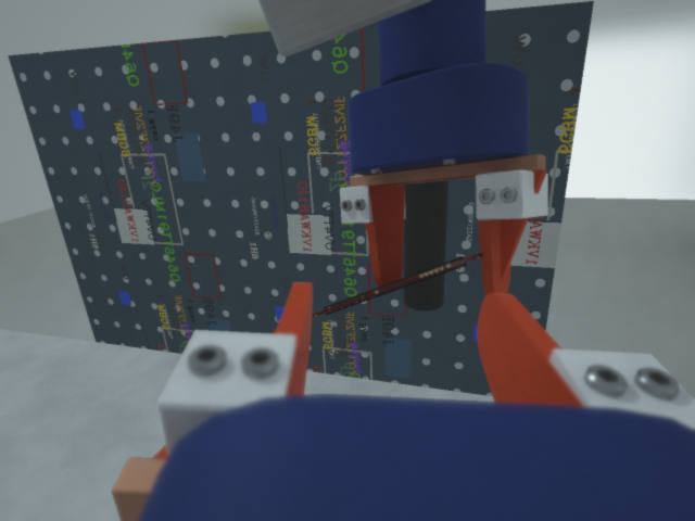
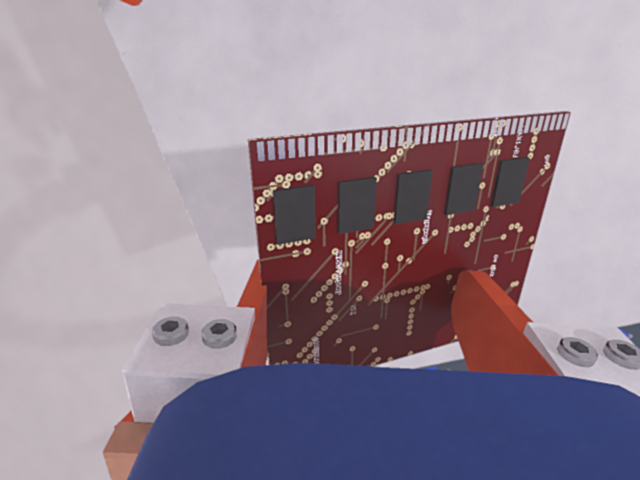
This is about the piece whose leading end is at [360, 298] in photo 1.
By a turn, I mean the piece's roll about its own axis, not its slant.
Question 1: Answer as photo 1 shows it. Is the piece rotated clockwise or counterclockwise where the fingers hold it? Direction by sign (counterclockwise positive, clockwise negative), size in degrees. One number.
+21
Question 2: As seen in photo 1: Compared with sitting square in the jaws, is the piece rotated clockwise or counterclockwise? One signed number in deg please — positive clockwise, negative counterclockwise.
-21
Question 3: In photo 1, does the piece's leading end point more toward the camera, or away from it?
toward
